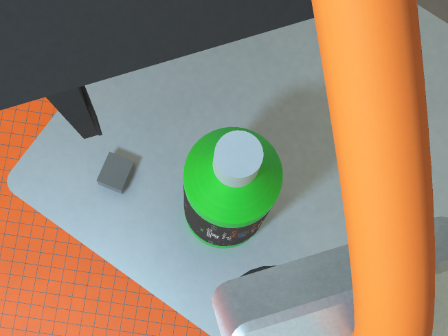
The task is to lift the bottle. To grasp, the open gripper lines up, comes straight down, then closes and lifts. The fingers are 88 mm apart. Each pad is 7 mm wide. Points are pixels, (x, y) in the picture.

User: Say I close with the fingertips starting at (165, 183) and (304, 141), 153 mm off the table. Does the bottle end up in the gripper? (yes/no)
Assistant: yes
